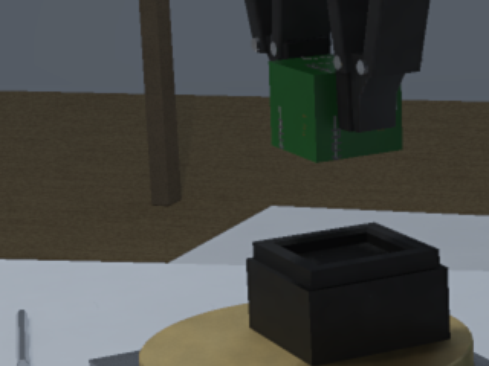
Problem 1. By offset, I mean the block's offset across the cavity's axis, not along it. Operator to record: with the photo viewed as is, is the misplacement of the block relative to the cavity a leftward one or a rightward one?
Leftward
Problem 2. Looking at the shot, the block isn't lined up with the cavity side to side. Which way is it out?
Left
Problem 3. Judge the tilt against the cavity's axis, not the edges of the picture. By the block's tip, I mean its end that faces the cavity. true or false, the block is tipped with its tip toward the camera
false
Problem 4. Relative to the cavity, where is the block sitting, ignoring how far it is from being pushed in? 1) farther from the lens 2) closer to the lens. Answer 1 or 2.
2
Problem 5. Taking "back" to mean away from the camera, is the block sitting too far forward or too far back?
too far forward
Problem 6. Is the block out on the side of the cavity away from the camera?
No
